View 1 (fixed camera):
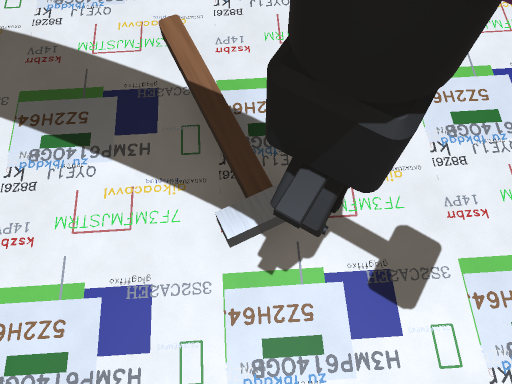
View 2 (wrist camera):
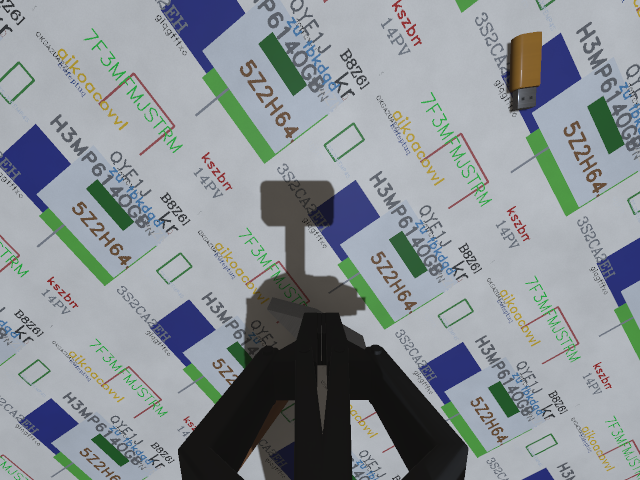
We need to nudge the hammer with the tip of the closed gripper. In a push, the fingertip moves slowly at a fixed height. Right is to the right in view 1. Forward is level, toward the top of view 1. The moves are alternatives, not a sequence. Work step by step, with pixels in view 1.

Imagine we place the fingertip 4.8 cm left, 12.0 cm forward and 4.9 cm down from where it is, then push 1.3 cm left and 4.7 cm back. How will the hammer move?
Center of mass: (257, 195)
Path: (239, 90) to (221, 141)
Looking along the push, its line passes 3.8 cm right of the center of mass.
Pushing on the right turns it counterclockwise.
Answer: It slides, and turns counterclockwise by about 25° (seen from above).

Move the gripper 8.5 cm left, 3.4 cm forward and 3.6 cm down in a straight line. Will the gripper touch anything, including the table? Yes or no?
Path of the gripper's tip: (315, 208) to (183, 181)
Height above the table: 5.5 cm to 1.8 cm
Nothing is in the way.
Answer: No
